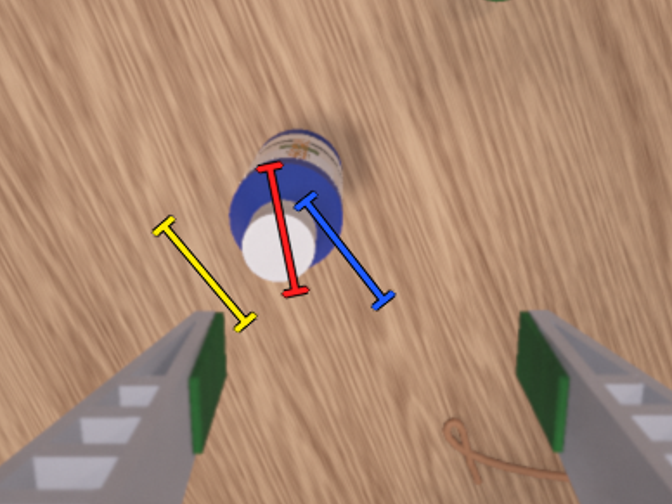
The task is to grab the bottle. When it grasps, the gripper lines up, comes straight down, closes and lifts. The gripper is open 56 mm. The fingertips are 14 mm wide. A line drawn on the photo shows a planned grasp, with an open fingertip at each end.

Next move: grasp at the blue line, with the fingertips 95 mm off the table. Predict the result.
A finger hits the bottle on the way in.
